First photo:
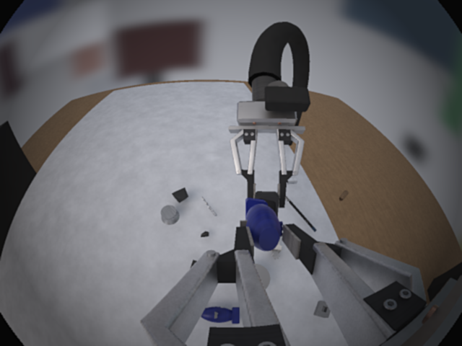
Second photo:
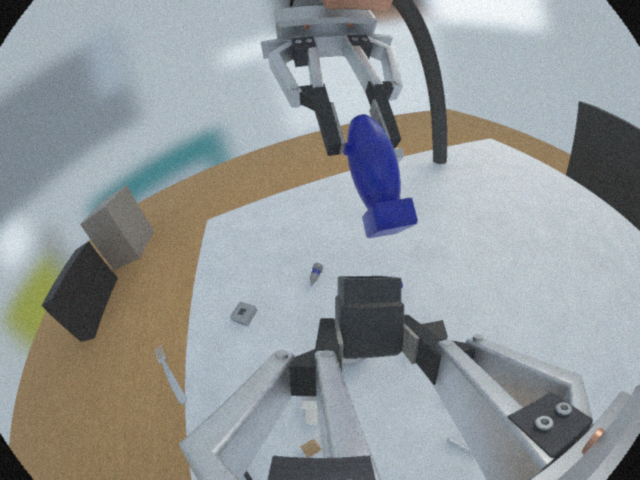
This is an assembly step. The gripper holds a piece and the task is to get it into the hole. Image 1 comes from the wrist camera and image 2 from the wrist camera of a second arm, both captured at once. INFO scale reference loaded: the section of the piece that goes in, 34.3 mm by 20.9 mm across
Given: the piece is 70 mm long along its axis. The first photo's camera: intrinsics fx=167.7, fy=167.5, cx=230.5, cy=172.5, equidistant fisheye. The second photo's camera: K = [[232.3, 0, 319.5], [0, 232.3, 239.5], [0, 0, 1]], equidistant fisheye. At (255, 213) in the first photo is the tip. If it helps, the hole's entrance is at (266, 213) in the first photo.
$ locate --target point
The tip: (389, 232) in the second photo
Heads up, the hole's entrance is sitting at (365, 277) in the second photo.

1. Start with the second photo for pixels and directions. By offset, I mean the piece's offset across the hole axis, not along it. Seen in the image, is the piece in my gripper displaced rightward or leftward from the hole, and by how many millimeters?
Rightward, 13.4 mm
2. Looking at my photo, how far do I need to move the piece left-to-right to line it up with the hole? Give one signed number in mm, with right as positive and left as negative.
-13.4 mm
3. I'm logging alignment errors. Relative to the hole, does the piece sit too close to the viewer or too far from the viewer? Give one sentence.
It sits too close to the viewer.
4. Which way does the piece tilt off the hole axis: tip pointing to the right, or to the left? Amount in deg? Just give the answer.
Right, 10.0°
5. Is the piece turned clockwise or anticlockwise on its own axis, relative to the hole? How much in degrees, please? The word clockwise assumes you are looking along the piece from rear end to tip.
Anticlockwise, 1.7°
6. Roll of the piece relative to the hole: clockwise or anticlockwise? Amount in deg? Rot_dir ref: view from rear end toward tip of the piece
Anticlockwise, 1.7°
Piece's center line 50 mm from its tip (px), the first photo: (263, 229)
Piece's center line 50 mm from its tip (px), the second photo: (368, 148)
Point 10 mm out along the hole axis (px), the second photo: (365, 258)
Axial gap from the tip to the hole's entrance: 2.34 cm
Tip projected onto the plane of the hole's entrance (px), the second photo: (390, 276)
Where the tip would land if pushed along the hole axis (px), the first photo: (256, 208)
